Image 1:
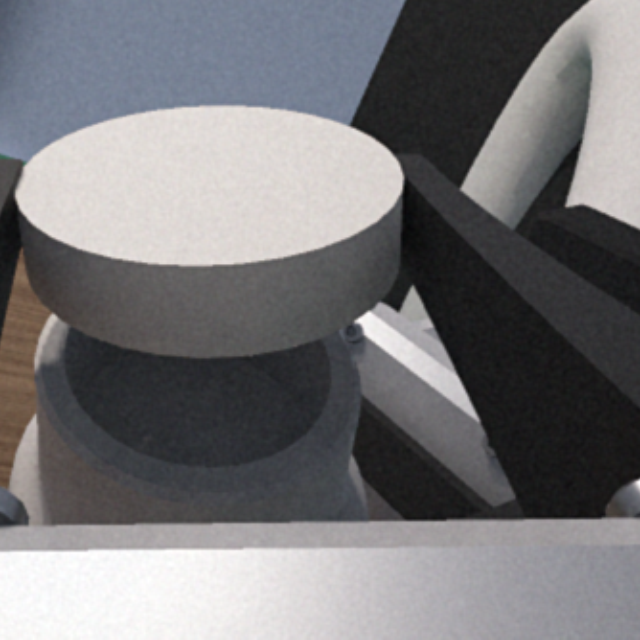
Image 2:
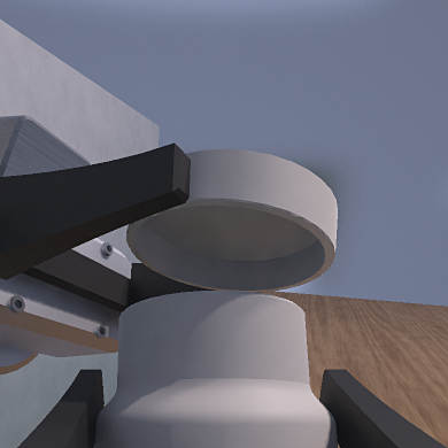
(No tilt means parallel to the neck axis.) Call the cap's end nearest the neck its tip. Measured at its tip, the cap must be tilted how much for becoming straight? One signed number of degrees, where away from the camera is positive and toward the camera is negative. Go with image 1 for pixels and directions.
+5.6°
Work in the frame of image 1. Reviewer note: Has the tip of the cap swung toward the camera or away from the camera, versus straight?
The tip has swung 5.6° toward the camera.
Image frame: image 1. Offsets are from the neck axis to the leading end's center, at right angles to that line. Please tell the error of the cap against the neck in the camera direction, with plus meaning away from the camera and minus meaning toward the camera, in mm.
+5 mm
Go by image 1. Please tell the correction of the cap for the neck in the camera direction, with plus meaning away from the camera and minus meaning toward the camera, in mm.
-5 mm
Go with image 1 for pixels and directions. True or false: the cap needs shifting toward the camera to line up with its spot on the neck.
True
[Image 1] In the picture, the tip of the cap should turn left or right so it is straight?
left
